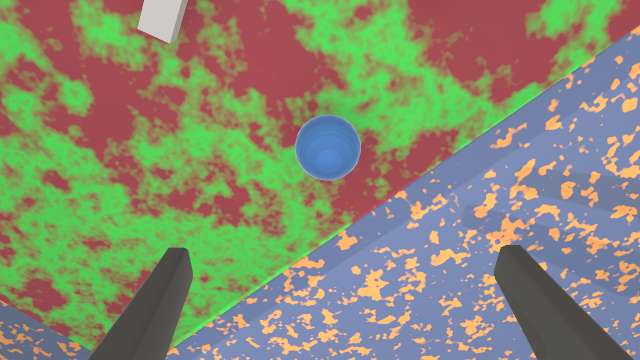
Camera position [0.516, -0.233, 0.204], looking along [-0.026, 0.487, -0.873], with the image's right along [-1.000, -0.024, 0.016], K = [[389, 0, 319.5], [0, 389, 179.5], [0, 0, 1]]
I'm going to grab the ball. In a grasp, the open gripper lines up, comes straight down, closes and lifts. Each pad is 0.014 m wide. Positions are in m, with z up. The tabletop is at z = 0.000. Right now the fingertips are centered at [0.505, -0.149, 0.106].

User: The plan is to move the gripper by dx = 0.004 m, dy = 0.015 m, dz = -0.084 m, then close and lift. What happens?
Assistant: It slips out of the fingers as they lift.

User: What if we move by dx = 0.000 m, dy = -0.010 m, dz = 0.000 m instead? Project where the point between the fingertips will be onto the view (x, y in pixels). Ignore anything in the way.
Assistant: [346, 235]

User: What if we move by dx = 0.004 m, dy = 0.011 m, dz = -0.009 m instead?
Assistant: [329, 267]

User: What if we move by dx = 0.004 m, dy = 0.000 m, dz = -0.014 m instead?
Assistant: [330, 235]
